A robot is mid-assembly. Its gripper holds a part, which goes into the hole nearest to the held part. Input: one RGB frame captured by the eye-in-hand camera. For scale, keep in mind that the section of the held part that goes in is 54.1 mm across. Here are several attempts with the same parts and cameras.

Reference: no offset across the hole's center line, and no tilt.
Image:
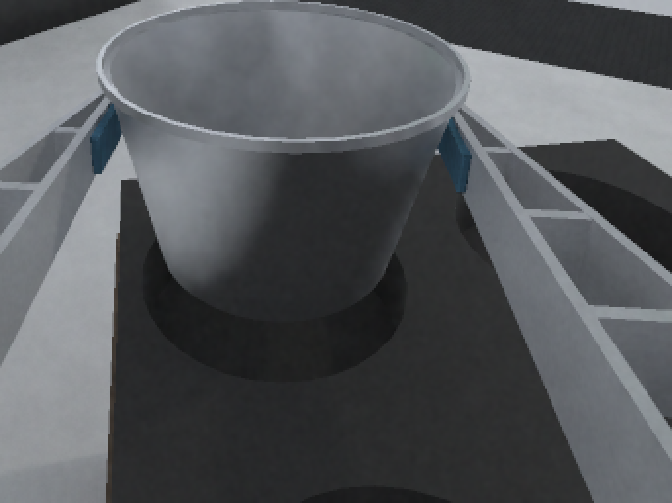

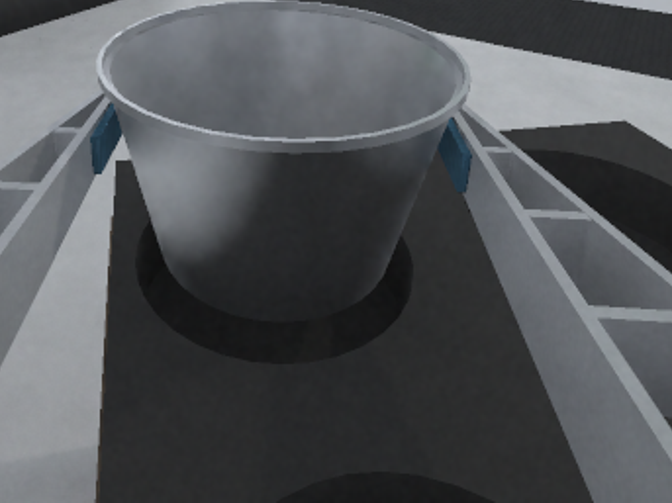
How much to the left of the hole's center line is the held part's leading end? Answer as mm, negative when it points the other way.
-0.1
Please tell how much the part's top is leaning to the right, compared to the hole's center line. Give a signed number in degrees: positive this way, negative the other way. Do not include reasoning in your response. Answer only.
0
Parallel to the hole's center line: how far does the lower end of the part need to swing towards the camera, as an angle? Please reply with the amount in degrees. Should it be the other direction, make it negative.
0
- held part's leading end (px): (274, 233)
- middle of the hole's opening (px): (273, 248)
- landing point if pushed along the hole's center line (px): (273, 237)

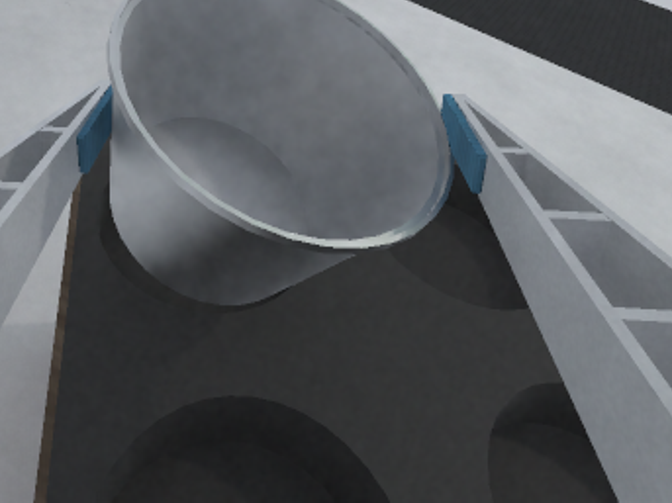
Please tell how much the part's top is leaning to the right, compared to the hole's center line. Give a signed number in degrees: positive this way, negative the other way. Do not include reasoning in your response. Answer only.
12
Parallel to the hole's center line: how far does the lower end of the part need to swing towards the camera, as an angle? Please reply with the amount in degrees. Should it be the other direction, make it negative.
9
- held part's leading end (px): (214, 199)
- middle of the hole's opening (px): (206, 216)
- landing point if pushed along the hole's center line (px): (199, 261)

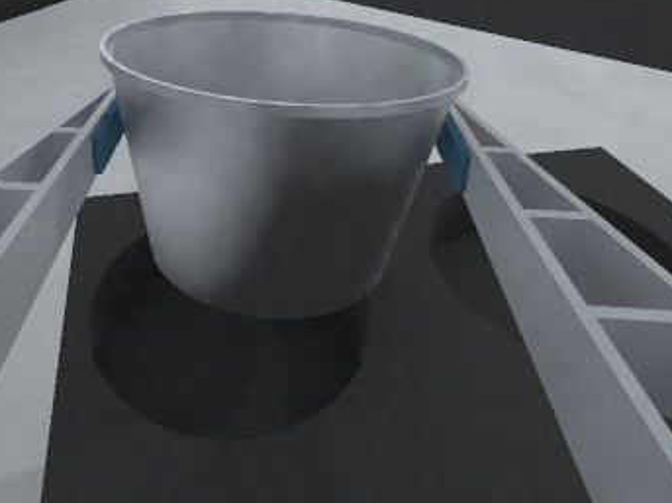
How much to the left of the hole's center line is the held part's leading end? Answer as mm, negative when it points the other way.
-8.6
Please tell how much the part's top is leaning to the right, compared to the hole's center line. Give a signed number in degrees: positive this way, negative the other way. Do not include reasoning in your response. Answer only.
3
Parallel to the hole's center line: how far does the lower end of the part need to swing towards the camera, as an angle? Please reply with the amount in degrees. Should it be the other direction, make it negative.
-10
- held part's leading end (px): (267, 240)
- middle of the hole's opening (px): (229, 301)
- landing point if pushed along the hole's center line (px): (266, 280)

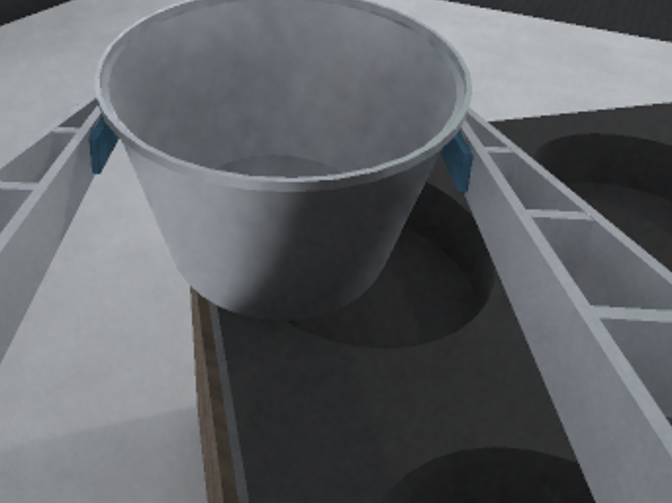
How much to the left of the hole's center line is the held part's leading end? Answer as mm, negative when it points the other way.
20.0
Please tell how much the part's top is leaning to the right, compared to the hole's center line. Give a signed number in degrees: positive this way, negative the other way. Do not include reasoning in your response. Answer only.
0
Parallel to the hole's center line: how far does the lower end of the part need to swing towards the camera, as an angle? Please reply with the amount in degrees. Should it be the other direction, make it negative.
4
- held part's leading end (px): (277, 224)
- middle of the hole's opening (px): (357, 236)
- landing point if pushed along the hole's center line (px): (277, 237)

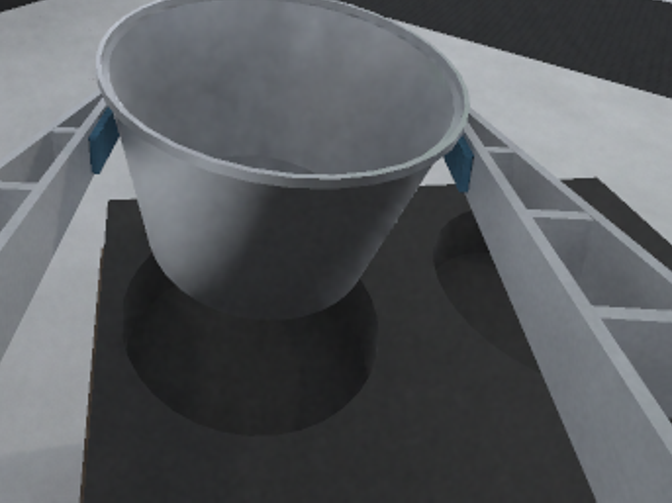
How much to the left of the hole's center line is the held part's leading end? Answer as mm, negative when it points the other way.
-0.1
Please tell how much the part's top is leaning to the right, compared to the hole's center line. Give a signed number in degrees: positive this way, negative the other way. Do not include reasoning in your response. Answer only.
2
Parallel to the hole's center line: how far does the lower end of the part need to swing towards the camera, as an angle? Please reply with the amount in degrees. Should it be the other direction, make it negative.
3
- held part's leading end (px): (258, 224)
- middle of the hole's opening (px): (250, 307)
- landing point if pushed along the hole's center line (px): (252, 290)

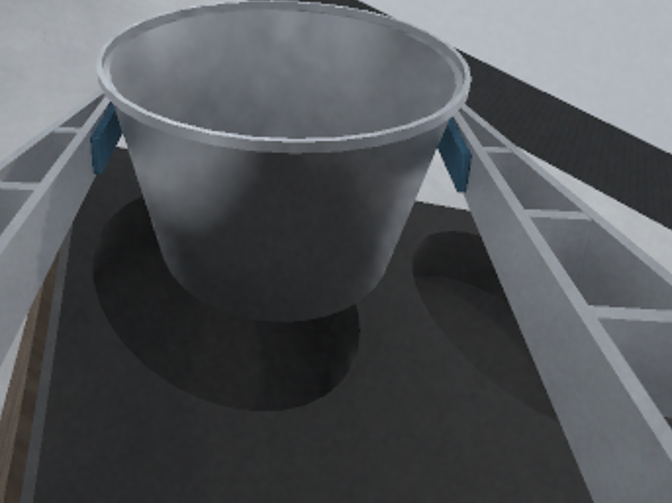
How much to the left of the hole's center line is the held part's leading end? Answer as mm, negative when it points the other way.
-5.4
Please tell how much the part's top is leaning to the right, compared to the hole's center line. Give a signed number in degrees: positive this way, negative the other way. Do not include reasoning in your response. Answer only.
-17
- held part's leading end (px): (274, 233)
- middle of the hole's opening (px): (230, 277)
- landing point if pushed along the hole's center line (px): (261, 263)

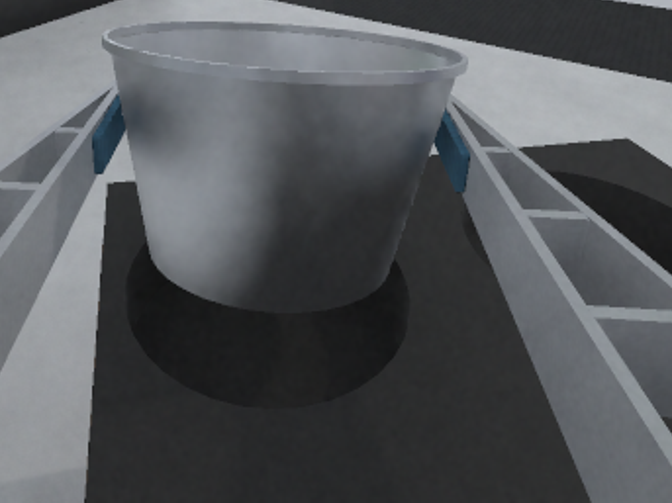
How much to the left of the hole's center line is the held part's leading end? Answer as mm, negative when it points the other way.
-0.2
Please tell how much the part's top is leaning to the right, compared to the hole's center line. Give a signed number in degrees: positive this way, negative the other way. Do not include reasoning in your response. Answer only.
2
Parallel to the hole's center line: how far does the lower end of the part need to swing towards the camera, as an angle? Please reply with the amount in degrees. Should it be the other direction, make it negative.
-14
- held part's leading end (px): (268, 244)
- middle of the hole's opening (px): (266, 279)
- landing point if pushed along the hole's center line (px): (267, 272)
